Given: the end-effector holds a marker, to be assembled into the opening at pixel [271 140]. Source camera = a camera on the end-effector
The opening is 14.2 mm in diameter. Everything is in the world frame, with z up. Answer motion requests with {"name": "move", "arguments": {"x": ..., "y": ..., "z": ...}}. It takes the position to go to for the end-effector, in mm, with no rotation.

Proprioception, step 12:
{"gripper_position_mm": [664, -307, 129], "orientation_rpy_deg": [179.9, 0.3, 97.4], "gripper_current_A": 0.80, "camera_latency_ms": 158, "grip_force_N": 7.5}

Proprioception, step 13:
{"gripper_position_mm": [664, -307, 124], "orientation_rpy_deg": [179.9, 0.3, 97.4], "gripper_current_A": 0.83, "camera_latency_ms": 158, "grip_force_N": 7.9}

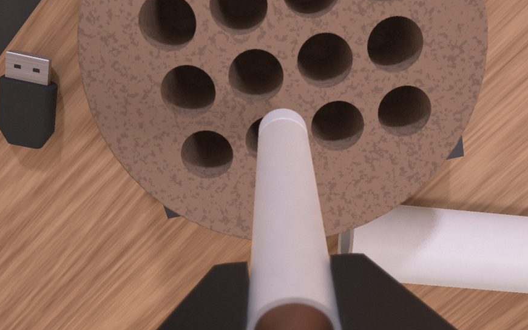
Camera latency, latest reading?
158 ms
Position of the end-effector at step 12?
[664, -307, 129]
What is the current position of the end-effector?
[664, -307, 124]
